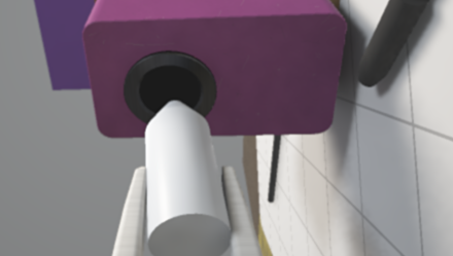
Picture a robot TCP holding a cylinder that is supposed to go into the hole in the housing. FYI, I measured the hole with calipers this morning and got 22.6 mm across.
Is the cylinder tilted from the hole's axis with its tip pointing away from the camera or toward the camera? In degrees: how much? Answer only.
2 deg toward

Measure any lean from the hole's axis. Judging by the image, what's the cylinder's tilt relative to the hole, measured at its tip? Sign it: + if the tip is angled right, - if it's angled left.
-5°

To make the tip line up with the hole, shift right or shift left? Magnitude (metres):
0.002 m left

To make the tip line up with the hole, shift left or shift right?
left

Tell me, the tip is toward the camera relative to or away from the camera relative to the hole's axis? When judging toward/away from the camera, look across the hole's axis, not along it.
away

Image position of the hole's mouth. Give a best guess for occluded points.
(169, 93)

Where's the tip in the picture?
(174, 108)

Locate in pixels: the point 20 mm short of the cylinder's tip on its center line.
(179, 151)

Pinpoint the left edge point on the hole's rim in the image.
(138, 92)

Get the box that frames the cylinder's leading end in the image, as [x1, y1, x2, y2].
[165, 100, 184, 115]

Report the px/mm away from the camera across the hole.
2.3

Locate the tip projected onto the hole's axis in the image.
(169, 105)

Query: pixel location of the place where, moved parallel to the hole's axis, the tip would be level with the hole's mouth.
(175, 95)
